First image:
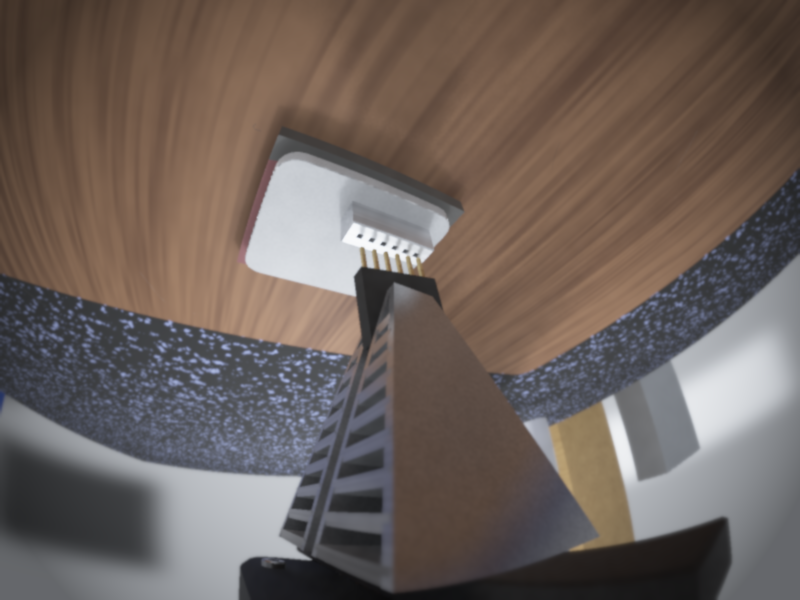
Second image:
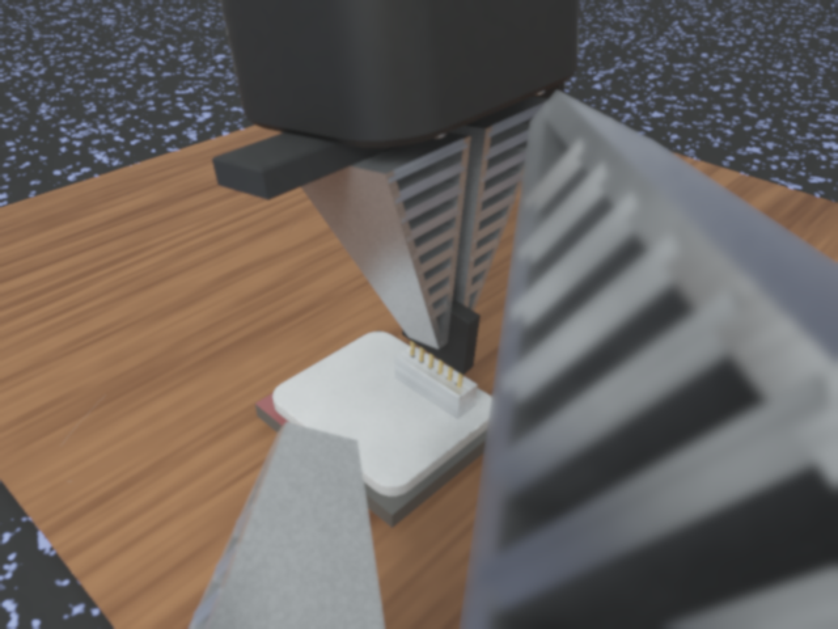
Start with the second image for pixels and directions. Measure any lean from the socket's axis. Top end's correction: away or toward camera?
away

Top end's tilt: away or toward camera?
toward

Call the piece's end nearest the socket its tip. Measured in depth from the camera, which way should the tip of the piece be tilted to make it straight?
Toward the camera

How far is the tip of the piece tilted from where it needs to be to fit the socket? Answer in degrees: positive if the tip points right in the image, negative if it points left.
-2°

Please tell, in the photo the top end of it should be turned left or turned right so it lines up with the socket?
left

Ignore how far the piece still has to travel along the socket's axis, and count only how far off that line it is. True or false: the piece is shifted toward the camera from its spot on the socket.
True

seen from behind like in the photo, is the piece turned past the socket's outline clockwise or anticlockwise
anticlockwise
